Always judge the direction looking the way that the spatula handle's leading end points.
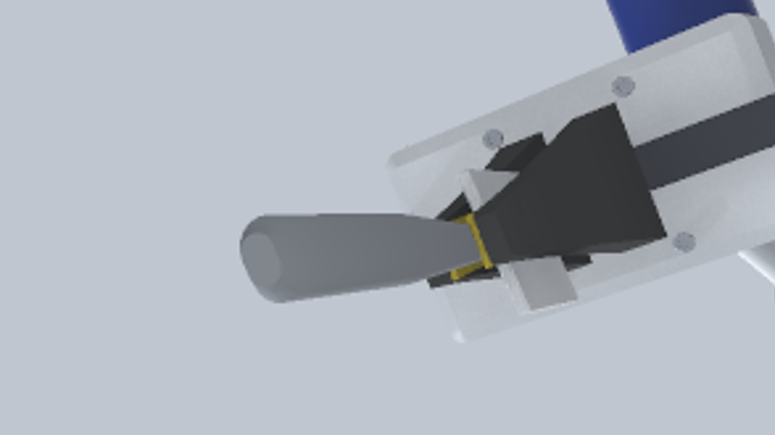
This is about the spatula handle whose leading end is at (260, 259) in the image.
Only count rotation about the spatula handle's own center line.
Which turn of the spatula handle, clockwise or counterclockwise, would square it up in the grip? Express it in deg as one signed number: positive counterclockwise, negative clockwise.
4.6
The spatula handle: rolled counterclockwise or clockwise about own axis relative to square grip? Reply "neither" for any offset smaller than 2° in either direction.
Clockwise
